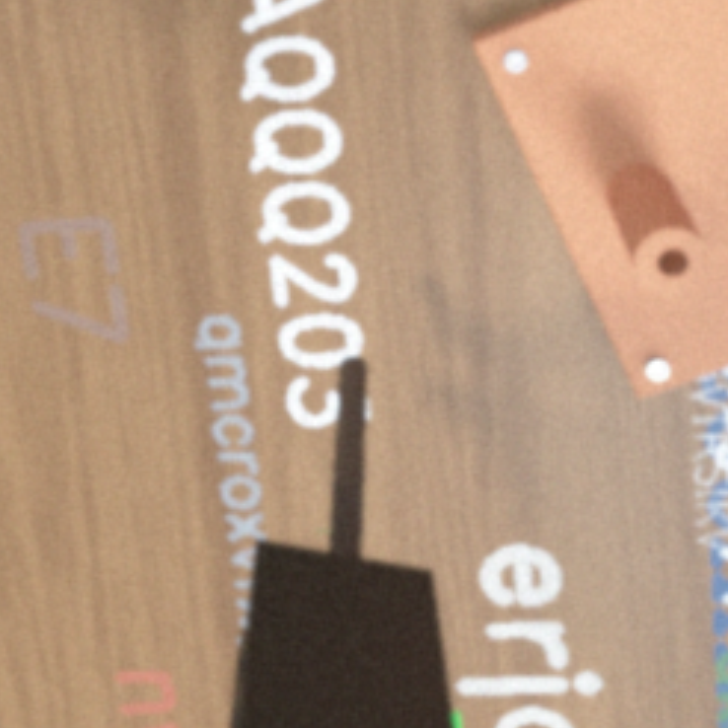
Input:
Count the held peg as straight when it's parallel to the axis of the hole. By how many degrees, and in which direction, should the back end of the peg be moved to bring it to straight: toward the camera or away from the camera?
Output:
7°, toward the camera
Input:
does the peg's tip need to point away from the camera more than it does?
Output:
yes
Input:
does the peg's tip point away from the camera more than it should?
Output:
no
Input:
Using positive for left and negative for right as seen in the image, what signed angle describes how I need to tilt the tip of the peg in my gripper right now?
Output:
3°
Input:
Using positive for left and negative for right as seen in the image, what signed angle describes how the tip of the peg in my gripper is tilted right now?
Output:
-3°
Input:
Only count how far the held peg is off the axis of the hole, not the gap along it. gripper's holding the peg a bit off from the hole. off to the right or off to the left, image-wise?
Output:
to the left
